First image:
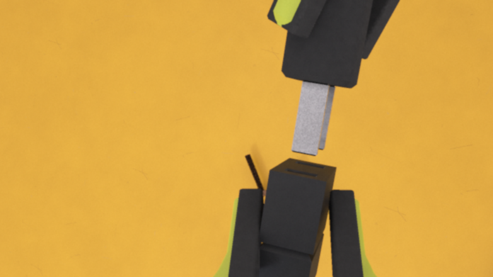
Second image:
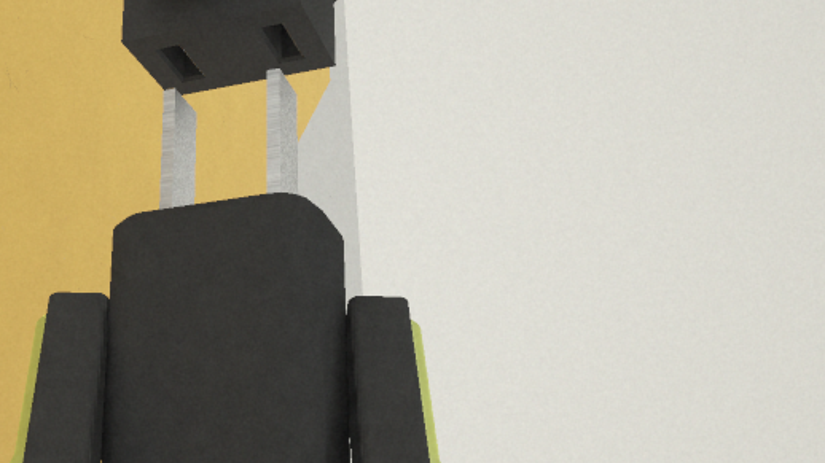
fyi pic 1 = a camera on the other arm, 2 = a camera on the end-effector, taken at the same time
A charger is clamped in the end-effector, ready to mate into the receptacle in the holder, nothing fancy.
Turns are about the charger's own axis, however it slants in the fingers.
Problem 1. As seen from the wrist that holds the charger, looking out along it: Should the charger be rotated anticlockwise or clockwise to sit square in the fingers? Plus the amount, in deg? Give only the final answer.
clockwise, 22°

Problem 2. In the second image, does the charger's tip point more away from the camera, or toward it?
away

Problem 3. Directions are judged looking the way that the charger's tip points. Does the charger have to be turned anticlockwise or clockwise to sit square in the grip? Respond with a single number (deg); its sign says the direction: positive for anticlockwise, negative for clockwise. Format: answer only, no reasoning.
-22
